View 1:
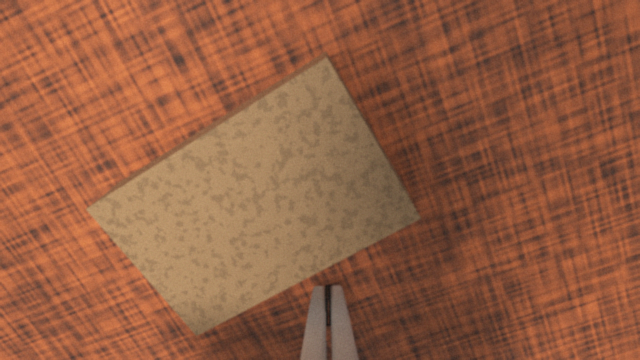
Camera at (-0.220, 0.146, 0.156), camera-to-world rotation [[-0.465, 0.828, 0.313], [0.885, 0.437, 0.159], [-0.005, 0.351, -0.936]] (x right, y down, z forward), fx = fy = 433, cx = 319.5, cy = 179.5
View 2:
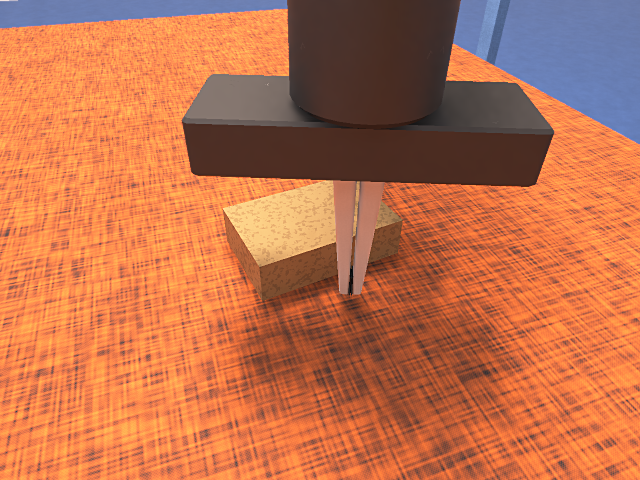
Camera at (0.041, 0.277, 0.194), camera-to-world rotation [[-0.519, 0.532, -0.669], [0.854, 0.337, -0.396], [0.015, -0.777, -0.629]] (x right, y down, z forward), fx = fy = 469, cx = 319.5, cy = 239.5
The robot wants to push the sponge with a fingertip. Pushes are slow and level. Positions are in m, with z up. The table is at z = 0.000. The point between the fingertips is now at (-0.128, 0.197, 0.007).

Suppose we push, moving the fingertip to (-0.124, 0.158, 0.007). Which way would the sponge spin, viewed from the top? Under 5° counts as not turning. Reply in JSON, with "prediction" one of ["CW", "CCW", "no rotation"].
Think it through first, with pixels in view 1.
The push goes from (327, 293) to (235, 260).
In view 1, it goes mostly left.
The center of mass is at (259, 198). Projected to the push's height, it's at (261, 192).
The push's line passes below the center of mass.
Pushing left, below the center of mass, turns it clockwise.
Answer: {"prediction": "CW"}
